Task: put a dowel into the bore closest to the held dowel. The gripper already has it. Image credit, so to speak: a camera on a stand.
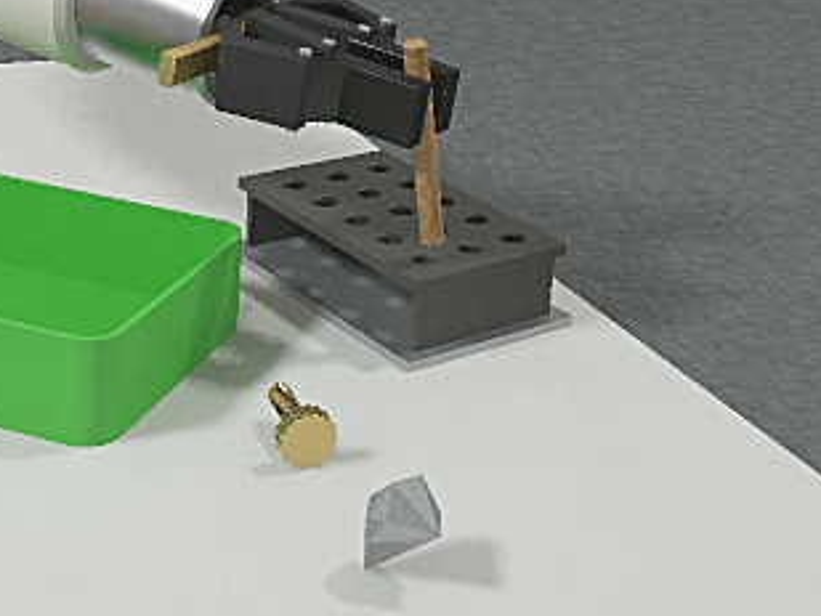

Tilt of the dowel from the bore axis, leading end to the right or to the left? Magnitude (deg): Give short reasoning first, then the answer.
Leading end at (432, 241)
50 mm back along its center line: (421, 114)
If it were straight, that would be at (443, 109)
The difference has a component of 21.6 px to the left
At about 2.84 px/mm, that's 21.6 / 2.84 = 7.6 mm
Its tail end leans asin(7.6 / 50) = 9° that way, so its leading end points to the right
Final answer: 9 degrees right
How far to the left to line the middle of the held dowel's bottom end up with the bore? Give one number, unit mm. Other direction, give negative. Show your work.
Leading end at (432, 241), bore at (425, 258)
Gap along the axis ≈ 7.8 mm
Pushed straight in, it lands at (431, 261)
Its miss has a component of 6.1 px to the right
Scale that way ≈ 2.76 px/mm
Offset = 6.1 / 2.76 = 2.2 mm
Final answer: +2.2
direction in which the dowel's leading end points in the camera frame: [0.09, 0.93, 0.36]
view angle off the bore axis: 67 degrees
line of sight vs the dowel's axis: 62 degrees
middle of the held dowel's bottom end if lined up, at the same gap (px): (426, 238)
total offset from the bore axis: 3.0 mm
